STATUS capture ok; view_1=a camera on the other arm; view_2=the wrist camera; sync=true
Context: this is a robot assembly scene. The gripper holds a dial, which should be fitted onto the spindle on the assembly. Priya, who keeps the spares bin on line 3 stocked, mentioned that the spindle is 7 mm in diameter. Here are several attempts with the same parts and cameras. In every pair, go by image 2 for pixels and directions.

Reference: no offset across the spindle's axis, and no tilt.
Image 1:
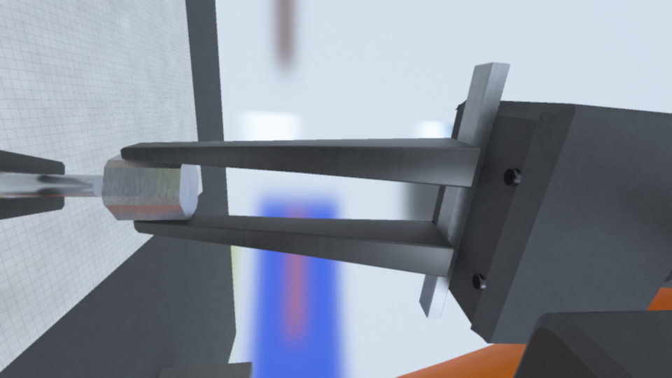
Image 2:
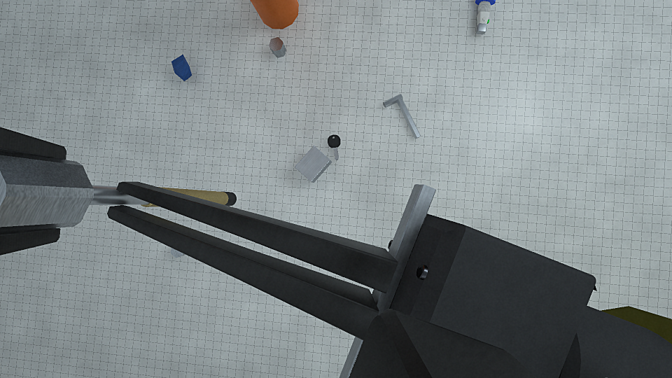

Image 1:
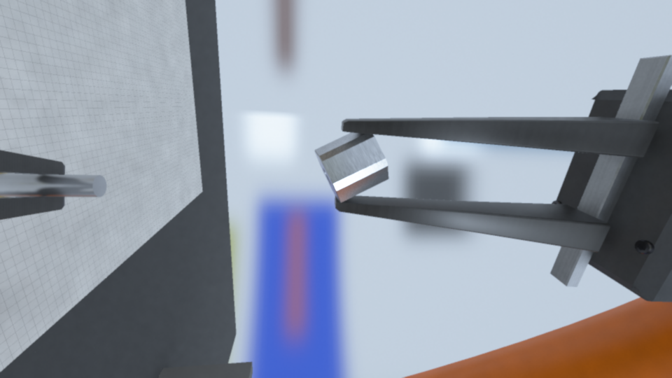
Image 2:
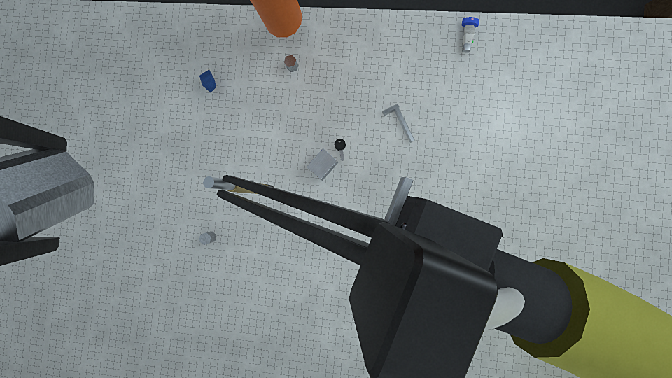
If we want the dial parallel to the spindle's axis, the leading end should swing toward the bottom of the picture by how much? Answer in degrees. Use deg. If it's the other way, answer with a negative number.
28.0
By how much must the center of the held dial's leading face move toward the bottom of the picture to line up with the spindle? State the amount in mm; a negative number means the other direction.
-4.5

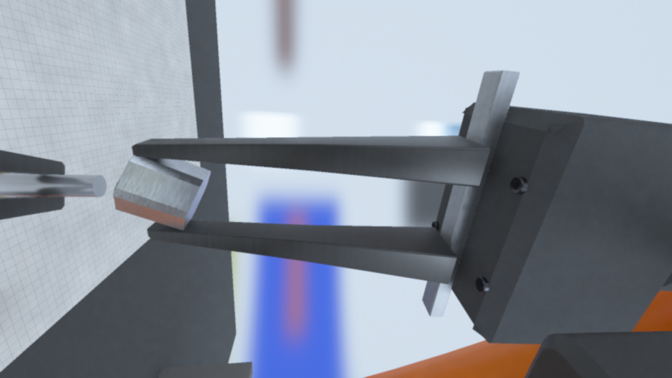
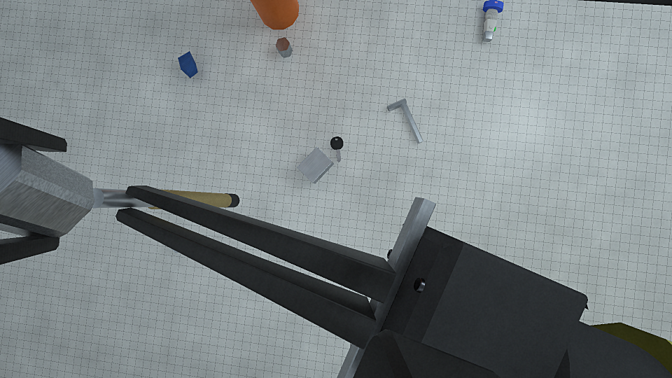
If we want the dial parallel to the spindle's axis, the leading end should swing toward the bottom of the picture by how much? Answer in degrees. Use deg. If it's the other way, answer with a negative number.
-22.8
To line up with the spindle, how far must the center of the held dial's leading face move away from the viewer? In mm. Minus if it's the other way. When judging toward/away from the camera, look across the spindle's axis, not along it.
-0.7
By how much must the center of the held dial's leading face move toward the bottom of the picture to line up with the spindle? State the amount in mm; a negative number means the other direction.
-2.8

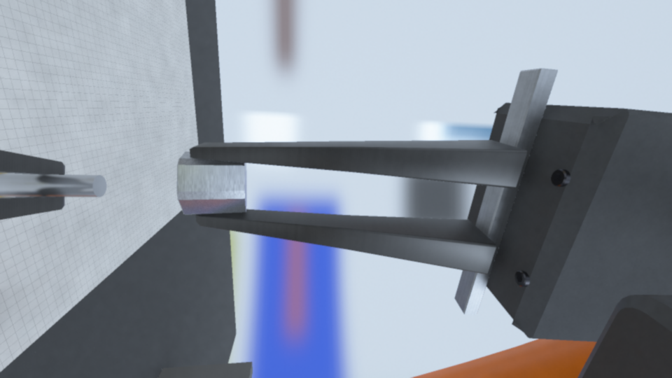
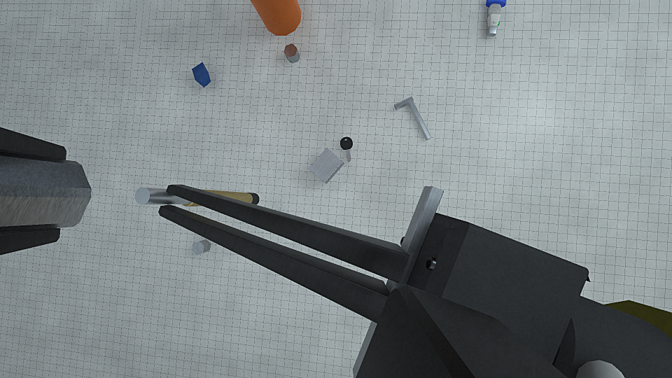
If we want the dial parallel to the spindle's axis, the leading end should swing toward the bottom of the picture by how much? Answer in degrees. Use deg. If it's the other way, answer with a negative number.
0.0
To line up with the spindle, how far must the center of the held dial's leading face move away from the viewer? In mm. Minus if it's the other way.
-3.5
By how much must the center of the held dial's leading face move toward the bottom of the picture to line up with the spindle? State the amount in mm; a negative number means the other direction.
-0.2
